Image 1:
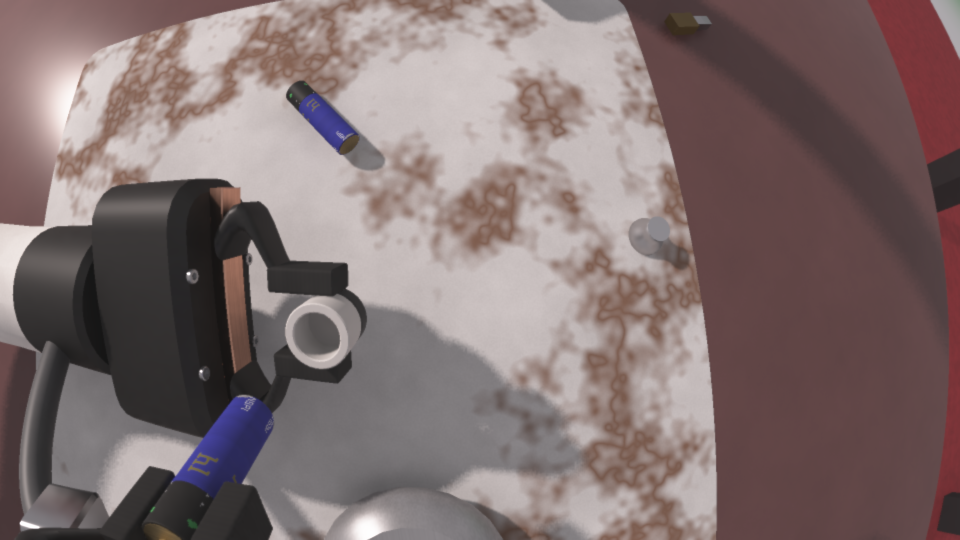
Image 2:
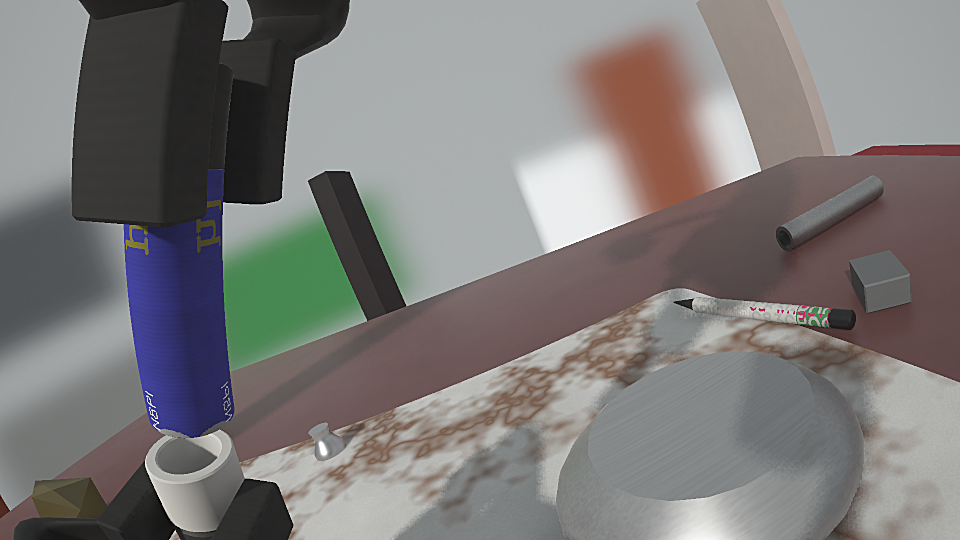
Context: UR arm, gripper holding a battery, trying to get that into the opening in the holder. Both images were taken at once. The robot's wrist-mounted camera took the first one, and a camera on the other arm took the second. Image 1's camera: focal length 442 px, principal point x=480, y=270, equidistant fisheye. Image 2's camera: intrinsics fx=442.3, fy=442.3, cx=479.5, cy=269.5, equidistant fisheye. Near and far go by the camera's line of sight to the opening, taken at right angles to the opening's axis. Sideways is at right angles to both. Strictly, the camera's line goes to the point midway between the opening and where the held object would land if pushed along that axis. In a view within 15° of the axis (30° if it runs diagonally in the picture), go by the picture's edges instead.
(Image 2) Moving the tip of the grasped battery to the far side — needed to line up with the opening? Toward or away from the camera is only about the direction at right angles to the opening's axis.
yes
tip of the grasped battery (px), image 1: x=252, y=415
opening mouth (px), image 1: x=316, y=337
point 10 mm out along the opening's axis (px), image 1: x=304, y=348
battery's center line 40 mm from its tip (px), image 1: x=188, y=514
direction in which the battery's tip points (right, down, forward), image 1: [-0.03, -0.29, 0.96]
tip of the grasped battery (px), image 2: x=191, y=413
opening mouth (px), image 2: x=188, y=451
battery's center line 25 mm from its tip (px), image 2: x=173, y=253
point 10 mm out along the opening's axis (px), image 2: x=174, y=412
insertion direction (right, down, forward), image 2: [0.00, 0.97, 0.25]
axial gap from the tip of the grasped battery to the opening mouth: 21 mm
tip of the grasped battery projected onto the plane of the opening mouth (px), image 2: x=227, y=511
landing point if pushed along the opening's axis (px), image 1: x=280, y=385
